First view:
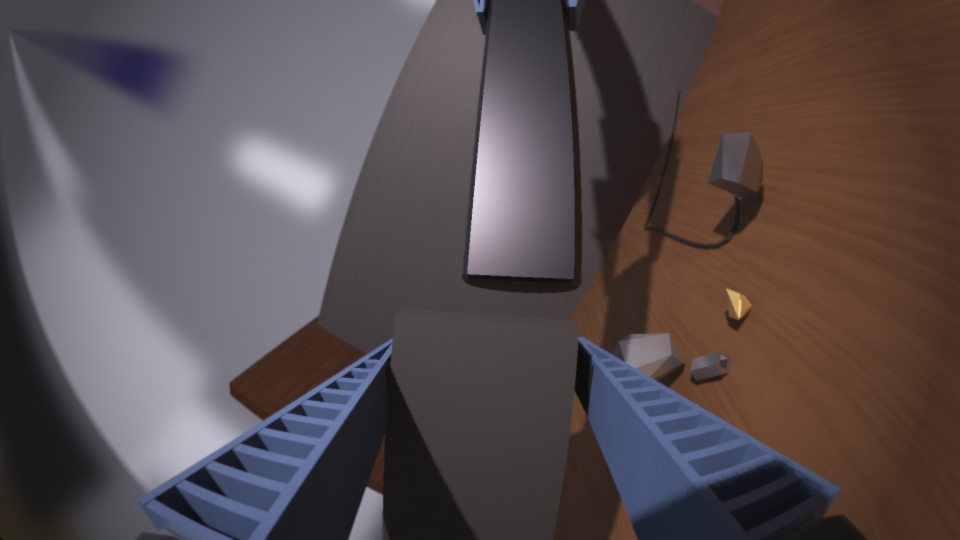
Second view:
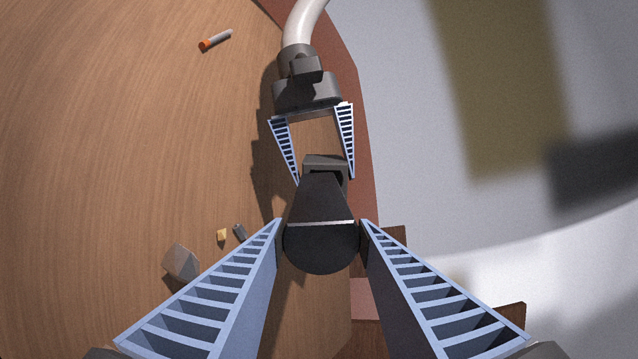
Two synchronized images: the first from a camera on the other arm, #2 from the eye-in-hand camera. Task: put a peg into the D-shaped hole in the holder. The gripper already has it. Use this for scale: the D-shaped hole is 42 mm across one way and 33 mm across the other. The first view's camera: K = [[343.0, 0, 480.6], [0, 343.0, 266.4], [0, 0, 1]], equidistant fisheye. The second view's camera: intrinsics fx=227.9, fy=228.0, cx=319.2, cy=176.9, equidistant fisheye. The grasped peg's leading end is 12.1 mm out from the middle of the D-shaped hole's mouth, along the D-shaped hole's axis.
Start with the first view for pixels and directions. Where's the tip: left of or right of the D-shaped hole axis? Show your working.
Tip at [521, 285], D-shaped hole at [494, 318]
Gap along the axis ≈ 12.1 mm
Pushed straight in, it lands at [518, 320]
Its miss has a component of 24.1 px right
Scale that way ≈ 2.89 px/mm
Offset = 24.1 / 2.89 = 8.3 mm
So: right

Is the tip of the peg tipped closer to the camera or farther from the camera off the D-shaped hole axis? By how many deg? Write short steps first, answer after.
Tip at [521, 285]
50 mm back along its center line: [526, 158]
If it were straight, that would be at [528, 158]
The difference has a component of 0.8 px closer to the camera
At about 1.27 px/mm, that's 0.8 / 1.27 = 0.6 mm
Its rear end leans asin(0.6 / 50) = 1° that way, so its tip points farther from the camera
So: 1° farther

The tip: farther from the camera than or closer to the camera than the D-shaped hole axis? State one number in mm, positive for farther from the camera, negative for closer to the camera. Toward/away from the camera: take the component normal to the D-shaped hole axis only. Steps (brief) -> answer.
The first view: tip at [521, 285], D-shaped hole at [494, 318]
The second view: tip at [318, 182], D-shaped hole at [325, 180]
Let g be the gap along the axis, d the offset away from the first view's camera, and s the offset to the right in the first view
s ≈ 8.3 mm
In the first view it looks 12.2 mm out along the axis: 1.0 g - 0.05 d = 12.2
In the second view it looks 1.4 mm out along the axis: 0.22 g + 0.98 d - 0.02 s = 1.4
Solving: g = 12.1 mm, d = -1.1 mm
So: -1.1

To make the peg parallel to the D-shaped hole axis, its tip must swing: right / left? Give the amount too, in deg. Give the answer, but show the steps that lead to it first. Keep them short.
Tip at [521, 285]
50 mm back along its center line: [526, 158]
If it were straight, that would be at [528, 158]
The difference has a component of 1.5 px left
At about 2.56 px/mm, that's 1.5 / 2.56 = 0.6 mm
Its rear end leans asin(0.6 / 50) = 1° that way, so its tip points right
So: 1° left

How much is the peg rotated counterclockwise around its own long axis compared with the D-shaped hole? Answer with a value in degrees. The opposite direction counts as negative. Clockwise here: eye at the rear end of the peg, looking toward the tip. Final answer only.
+4
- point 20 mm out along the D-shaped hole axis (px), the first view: [499, 262]
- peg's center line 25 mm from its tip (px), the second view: [318, 188]
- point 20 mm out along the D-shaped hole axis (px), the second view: [325, 184]
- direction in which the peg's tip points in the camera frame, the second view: [-0.02, -0.19, 0.98]
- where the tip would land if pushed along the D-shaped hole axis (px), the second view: [318, 180]

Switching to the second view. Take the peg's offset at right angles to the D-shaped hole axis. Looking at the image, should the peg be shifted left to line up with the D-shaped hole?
No

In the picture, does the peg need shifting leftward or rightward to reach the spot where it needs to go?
It needs shifting rightward.
